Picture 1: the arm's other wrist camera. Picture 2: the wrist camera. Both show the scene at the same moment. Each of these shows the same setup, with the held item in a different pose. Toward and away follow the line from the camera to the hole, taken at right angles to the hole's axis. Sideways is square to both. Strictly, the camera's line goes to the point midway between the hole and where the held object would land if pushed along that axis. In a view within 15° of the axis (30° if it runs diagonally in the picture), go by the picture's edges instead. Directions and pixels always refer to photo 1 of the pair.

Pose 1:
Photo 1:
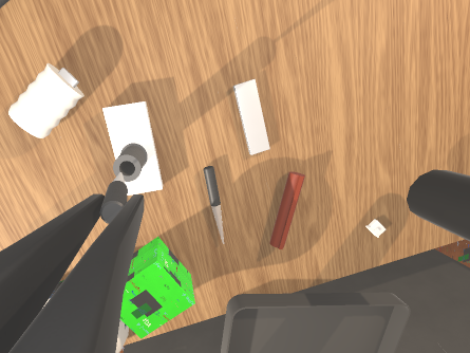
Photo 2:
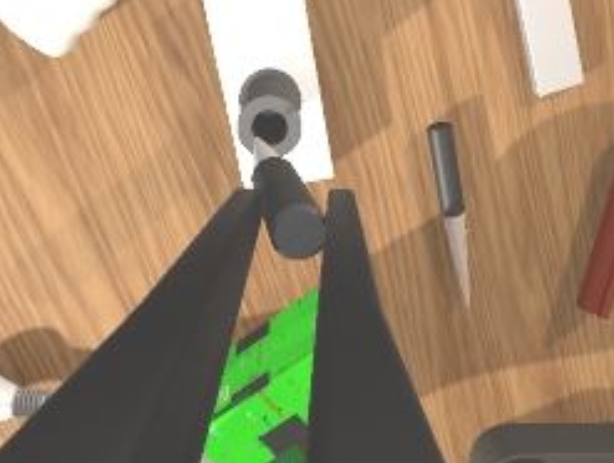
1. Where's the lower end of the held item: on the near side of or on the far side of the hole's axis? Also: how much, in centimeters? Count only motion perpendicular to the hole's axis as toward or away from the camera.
far side, 0.48 cm
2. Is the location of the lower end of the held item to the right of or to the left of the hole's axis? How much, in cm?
left, 0.23 cm
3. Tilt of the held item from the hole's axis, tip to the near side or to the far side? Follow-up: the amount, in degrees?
far side, 6 deg
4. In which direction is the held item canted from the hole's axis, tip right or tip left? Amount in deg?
left, 4 deg
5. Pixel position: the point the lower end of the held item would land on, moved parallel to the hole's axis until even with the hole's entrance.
[121, 171]

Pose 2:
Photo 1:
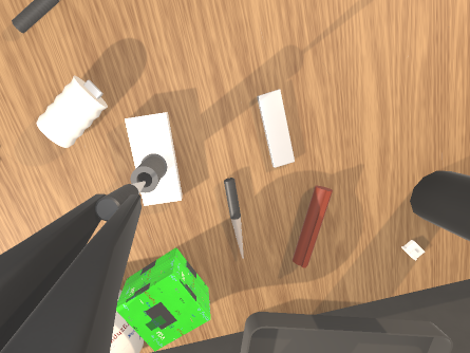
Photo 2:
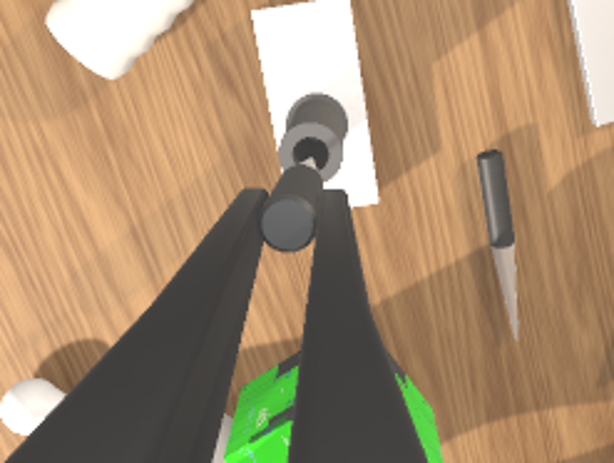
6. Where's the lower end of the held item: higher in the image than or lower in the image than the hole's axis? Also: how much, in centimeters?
lower, 0.20 cm
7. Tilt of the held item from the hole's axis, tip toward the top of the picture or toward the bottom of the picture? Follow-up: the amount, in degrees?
down, 7 deg
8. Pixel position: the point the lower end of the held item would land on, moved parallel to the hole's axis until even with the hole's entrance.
[144, 182]
